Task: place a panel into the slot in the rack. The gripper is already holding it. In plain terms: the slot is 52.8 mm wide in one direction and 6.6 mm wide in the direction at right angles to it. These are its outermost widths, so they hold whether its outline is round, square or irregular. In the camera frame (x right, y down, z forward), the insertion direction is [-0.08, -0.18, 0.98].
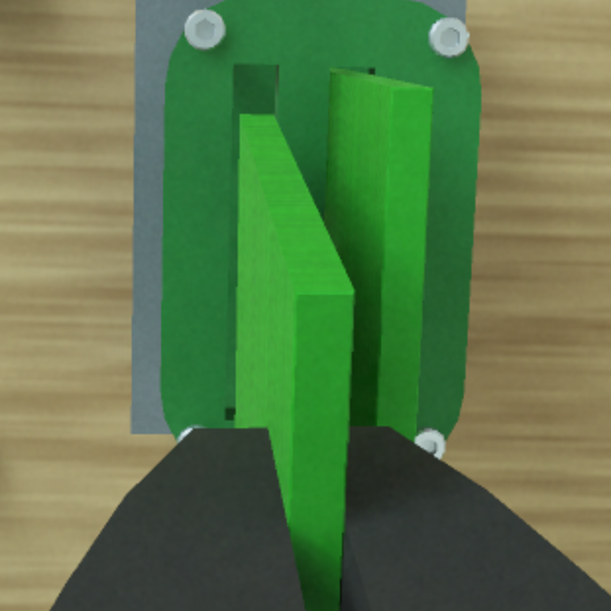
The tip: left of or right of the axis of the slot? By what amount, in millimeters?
0.1 mm left

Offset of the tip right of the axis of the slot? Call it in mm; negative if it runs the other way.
-0.1

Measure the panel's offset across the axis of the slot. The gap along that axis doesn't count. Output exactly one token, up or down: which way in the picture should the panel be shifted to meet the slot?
up

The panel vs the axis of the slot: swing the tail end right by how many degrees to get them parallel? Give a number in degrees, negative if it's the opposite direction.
0

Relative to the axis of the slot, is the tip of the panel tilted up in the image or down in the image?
Up

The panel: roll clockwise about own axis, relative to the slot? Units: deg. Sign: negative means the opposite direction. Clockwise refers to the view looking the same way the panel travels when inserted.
-1
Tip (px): (253, 292)
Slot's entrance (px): (251, 247)
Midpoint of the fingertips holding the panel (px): (289, 463)
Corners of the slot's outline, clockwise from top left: (233, 63), (279, 64), (268, 421), (224, 420)
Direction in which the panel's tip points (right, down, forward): [-0.08, -0.28, 0.96]

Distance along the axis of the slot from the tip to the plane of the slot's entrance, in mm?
Unclear when looking along the axis: about 0 to 18 mm. A look from the side would settle it.
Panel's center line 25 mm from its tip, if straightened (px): (264, 332)
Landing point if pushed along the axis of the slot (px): (250, 283)
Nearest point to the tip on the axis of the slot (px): (253, 254)
